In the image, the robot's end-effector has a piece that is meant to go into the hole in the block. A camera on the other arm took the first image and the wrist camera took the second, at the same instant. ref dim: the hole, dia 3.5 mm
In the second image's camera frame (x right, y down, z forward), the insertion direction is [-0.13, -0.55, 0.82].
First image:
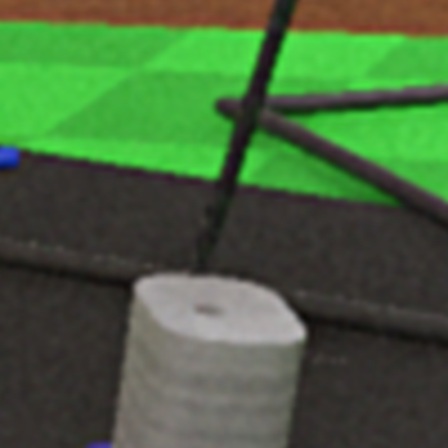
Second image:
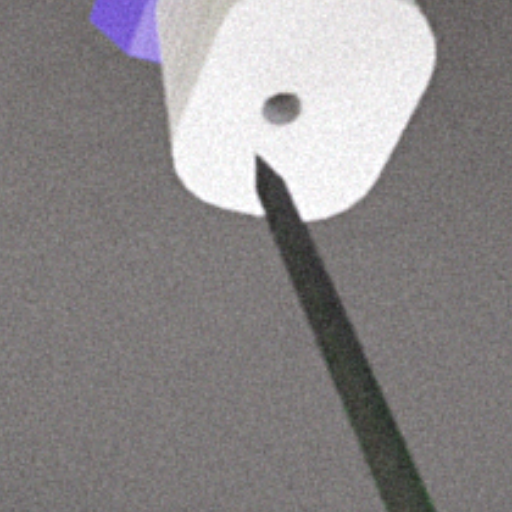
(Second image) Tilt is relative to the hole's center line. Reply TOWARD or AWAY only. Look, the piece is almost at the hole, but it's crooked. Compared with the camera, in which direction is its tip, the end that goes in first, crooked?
TOWARD
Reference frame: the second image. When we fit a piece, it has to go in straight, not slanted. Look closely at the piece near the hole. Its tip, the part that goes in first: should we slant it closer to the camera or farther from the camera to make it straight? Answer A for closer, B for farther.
B
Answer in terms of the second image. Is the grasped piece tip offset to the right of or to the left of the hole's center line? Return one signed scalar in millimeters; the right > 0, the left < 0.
-3
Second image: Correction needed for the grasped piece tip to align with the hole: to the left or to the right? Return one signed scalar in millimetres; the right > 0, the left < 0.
3
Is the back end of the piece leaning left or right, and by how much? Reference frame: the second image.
Right, 7°
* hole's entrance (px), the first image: [209, 310]
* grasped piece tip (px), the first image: [197, 273]
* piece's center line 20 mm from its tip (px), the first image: [249, 112]
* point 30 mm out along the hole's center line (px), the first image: [248, 61]
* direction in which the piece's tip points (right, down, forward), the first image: [-0.29, 0.90, 0.33]
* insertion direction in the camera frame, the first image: [-0.13, 0.92, 0.36]
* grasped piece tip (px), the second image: [255, 153]
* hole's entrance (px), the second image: [283, 111]
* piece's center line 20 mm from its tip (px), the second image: [342, 352]
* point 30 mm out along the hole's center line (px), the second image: [364, 397]
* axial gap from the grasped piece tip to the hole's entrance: 5 mm
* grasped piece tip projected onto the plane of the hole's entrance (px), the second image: [247, 117]
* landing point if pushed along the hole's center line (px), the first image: [191, 312]
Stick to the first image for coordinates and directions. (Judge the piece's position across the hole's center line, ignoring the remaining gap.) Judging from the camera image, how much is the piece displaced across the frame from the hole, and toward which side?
2 mm toward the left
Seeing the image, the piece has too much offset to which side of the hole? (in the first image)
The left
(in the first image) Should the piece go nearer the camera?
No
